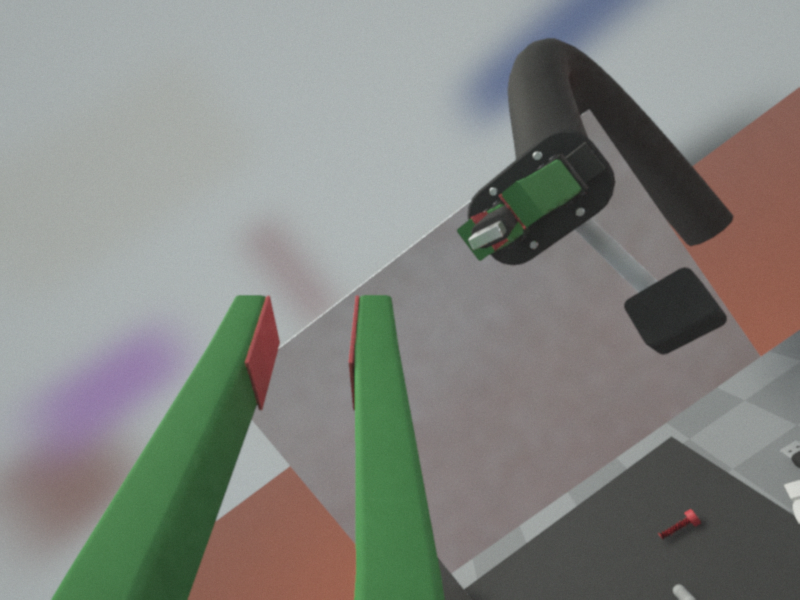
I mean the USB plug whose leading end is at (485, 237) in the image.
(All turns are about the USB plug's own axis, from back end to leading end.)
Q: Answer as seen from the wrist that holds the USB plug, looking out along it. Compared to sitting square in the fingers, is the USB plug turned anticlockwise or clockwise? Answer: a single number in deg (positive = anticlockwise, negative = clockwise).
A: 11.3
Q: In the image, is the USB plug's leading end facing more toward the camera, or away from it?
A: Toward
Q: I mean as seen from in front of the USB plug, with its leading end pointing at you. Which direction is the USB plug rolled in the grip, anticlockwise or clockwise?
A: Clockwise
